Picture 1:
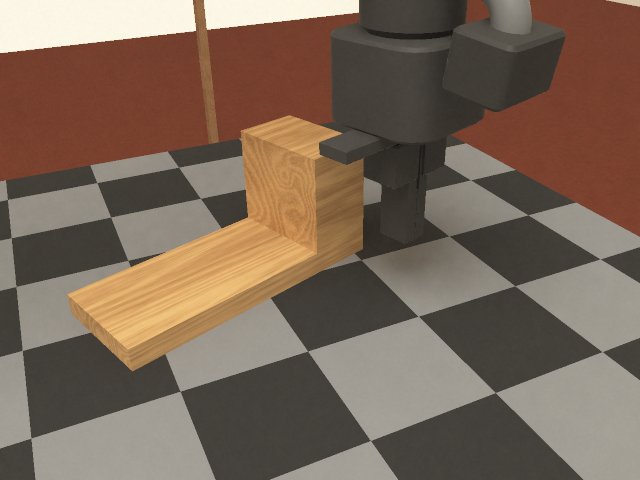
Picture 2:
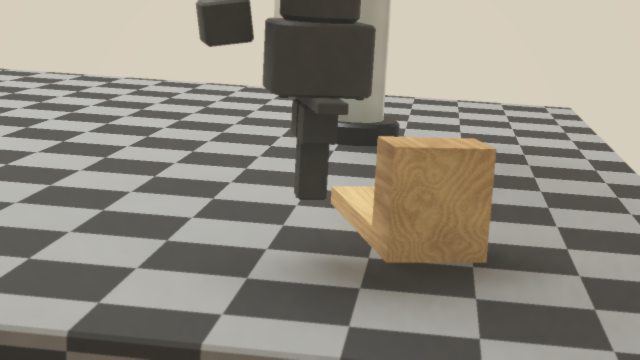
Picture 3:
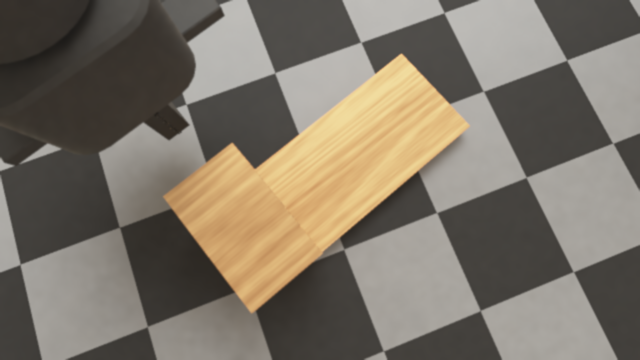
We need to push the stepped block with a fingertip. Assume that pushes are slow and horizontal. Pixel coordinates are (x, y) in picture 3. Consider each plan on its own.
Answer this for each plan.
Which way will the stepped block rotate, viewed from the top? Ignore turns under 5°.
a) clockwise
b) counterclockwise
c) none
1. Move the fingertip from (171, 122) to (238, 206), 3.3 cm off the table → b
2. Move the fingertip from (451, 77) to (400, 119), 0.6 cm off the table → c
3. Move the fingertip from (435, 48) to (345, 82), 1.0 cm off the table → b
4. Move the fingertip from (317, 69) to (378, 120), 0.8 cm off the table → a
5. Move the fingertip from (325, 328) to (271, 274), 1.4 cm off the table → a
